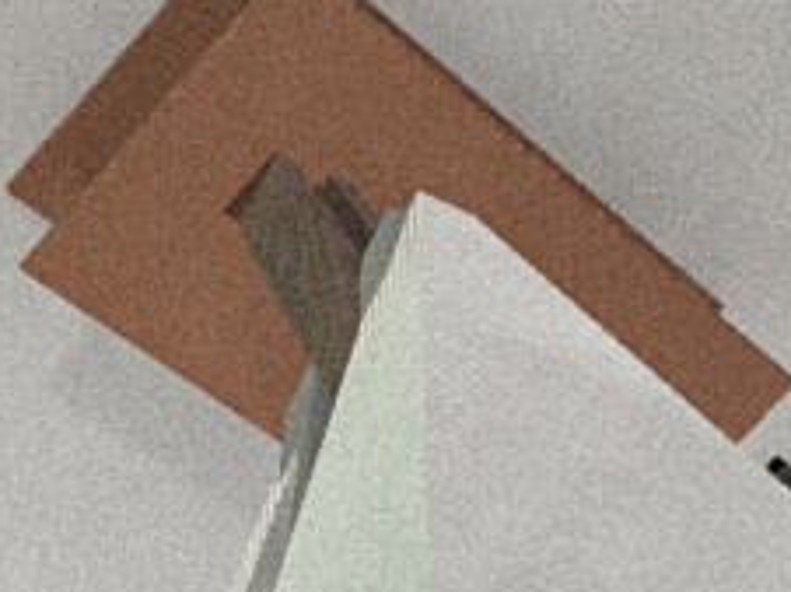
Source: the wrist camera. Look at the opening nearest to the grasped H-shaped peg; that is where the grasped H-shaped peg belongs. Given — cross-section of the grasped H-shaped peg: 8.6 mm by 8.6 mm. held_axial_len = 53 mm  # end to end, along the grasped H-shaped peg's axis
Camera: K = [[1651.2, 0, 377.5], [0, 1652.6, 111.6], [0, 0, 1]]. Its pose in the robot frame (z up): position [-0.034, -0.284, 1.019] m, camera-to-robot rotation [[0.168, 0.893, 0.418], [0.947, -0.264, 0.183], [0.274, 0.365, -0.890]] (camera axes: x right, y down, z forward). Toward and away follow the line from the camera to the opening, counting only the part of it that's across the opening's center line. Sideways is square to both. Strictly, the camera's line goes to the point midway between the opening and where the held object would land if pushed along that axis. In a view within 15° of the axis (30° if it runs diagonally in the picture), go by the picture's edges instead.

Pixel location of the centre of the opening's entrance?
(277, 205)
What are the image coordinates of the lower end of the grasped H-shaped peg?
(293, 204)
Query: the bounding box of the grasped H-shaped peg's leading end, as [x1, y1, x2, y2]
[245, 161, 341, 245]
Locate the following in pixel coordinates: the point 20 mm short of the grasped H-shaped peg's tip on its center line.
(356, 299)
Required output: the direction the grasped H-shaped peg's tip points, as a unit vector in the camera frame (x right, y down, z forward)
[-0.32, -0.38, 0.87]
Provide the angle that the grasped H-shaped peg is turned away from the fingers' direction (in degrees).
21°
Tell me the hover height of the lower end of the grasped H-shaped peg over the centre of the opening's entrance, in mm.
11.9 mm
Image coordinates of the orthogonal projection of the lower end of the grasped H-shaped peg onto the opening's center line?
(303, 254)
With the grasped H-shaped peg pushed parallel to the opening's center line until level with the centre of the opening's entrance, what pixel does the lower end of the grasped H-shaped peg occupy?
(267, 157)
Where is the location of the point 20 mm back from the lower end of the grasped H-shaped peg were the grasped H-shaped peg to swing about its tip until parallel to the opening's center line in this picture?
(345, 298)
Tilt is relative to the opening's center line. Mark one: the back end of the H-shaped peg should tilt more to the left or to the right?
left
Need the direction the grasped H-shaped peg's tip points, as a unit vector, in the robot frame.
[-0.03, -0.05, -1.00]
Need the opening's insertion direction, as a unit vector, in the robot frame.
[0.00, 0.00, -1.00]
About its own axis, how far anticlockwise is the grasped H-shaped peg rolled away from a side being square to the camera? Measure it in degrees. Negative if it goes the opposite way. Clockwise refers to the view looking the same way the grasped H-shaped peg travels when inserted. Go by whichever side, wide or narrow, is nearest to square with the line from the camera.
35
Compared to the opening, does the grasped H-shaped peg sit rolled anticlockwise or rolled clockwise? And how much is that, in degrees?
anticlockwise, 17°
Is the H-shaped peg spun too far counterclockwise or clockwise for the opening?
Counterclockwise
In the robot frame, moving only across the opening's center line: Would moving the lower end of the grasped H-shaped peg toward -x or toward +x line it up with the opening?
+x
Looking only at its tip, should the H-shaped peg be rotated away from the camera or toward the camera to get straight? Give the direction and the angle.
Away from the camera, 2°
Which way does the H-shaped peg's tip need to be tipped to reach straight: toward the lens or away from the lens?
Away from the lens, by 2°.
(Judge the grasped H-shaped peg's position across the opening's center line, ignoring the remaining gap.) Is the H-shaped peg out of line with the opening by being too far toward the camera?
Yes
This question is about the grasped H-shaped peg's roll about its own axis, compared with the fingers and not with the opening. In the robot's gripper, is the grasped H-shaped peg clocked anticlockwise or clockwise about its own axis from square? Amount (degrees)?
0°
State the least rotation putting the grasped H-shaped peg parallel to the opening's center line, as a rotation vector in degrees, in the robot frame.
[3, -1, 0]
